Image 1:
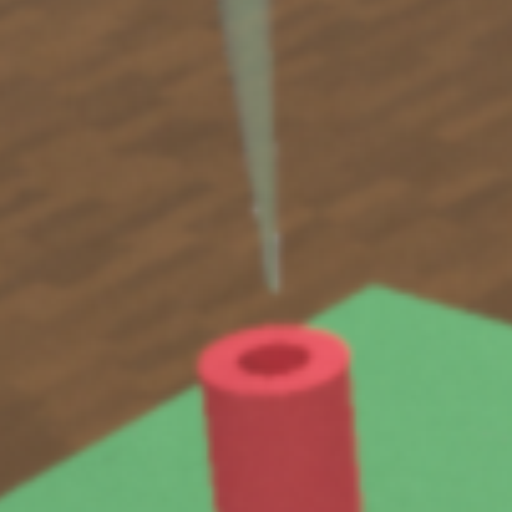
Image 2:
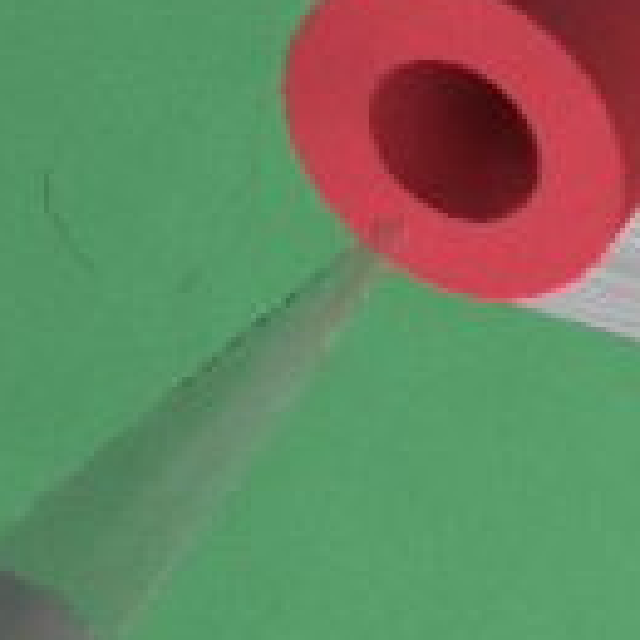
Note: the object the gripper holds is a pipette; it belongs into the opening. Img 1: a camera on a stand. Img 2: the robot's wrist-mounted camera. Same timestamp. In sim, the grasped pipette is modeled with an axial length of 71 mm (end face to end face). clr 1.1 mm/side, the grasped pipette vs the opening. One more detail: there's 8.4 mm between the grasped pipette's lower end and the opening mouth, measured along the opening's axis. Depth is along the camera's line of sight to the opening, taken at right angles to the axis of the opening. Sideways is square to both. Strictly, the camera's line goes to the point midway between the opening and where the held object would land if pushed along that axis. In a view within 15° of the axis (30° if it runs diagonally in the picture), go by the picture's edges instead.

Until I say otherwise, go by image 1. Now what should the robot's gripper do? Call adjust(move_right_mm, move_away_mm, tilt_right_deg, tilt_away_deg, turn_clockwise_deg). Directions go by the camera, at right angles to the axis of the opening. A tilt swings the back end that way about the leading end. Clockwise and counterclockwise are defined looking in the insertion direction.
adjust(-0.7, 0.1, 0, 0, 0)

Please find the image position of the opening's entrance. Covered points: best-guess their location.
[274, 359]

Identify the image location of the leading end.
[273, 288]

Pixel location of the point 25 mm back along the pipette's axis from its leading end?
[251, 69]

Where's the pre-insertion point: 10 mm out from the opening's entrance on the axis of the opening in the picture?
[265, 274]

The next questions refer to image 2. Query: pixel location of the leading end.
[395, 228]

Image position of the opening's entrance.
[455, 142]

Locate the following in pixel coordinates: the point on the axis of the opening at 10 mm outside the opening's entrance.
[373, 229]

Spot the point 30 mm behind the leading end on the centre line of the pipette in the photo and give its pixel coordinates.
[77, 565]

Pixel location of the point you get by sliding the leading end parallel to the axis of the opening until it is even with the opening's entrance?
[461, 156]

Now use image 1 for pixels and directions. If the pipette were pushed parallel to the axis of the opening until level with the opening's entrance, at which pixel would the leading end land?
[280, 359]
